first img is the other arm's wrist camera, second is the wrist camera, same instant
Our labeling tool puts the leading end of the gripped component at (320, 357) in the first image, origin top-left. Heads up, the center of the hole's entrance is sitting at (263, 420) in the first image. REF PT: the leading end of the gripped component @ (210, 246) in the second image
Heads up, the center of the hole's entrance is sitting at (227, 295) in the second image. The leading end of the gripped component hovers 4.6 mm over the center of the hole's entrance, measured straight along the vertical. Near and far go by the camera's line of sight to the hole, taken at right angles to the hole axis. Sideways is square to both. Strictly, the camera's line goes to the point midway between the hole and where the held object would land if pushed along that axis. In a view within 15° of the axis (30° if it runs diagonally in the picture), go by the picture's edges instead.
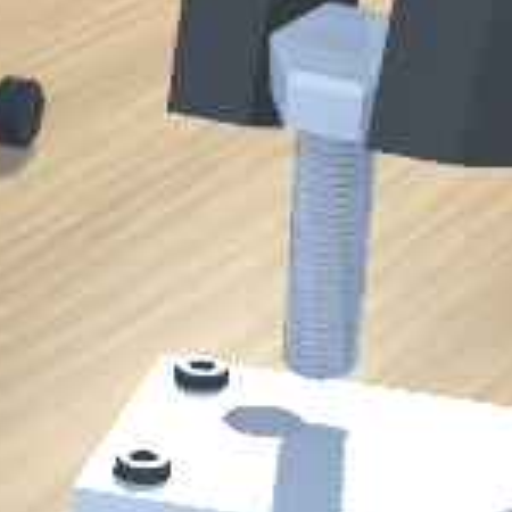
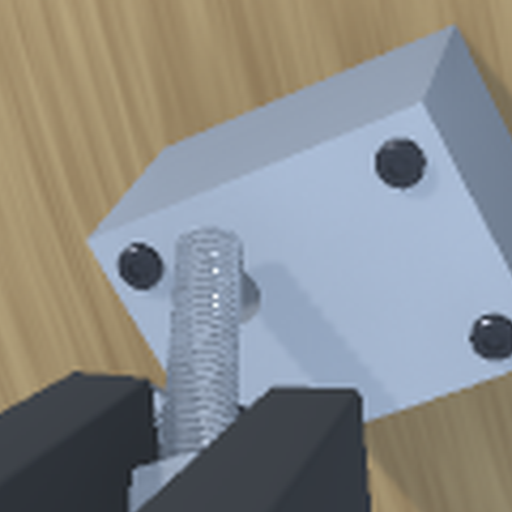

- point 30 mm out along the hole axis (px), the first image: (291, 142)
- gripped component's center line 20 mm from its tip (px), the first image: (331, 212)
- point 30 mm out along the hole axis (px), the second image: (152, 430)
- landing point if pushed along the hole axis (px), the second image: (221, 230)
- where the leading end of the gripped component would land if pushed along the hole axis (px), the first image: (316, 397)

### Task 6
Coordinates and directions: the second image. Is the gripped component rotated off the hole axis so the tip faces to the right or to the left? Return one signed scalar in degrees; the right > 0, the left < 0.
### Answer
-19

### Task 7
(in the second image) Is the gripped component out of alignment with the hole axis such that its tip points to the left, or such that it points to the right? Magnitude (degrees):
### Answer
left, 19°

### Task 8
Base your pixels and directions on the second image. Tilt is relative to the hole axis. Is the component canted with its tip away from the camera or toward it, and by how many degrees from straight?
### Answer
Tip toward the camera, 10°

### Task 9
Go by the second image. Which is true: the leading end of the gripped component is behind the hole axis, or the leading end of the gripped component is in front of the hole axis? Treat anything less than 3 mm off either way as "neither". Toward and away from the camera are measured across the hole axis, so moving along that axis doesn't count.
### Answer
in front

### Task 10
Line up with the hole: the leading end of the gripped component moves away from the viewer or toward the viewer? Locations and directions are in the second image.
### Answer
away

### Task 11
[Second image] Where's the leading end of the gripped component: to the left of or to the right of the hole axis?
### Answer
left

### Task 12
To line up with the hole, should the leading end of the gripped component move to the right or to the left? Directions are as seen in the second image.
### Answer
right

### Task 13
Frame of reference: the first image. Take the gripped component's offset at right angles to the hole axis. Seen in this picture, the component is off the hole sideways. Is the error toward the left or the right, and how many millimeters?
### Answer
Toward the right, 5.1 mm

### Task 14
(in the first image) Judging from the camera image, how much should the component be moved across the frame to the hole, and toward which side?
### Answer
5.1 mm toward the left

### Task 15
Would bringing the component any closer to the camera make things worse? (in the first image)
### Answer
No

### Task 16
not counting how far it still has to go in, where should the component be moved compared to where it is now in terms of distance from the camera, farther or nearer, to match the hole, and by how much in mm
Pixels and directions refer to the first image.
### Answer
nearer, 7.3 mm
